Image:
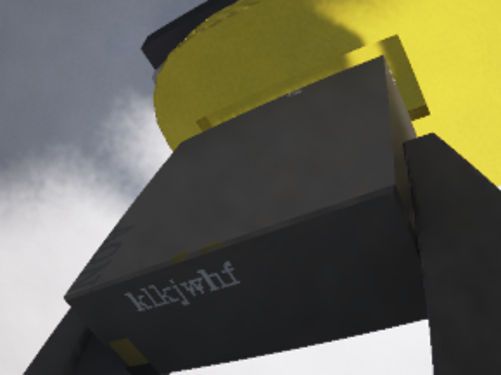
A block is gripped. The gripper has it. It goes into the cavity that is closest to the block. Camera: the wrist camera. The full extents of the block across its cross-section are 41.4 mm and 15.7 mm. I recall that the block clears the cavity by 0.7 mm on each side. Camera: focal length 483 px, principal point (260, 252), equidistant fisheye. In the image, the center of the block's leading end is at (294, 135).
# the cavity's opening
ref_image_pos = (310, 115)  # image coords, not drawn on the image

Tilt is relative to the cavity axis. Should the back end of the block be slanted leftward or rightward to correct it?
It should be slanted rightward.
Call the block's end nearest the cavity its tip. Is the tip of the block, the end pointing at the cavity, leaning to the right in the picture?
Yes
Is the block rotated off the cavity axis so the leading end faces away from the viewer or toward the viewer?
away
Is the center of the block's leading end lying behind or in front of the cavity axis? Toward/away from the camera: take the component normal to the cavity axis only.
behind
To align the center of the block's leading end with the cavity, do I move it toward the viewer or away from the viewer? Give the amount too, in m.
0.002 m toward
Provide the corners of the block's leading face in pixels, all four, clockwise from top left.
(181, 141), (383, 54), (416, 134), (221, 205)
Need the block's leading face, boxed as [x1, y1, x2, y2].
[181, 54, 416, 205]
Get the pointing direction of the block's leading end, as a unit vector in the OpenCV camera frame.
[0.20, -0.60, 0.77]
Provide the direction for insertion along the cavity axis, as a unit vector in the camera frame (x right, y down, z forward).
[0.16, -0.66, 0.73]
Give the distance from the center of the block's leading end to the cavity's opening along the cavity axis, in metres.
0.006
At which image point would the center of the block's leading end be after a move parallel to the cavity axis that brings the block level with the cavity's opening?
(297, 120)
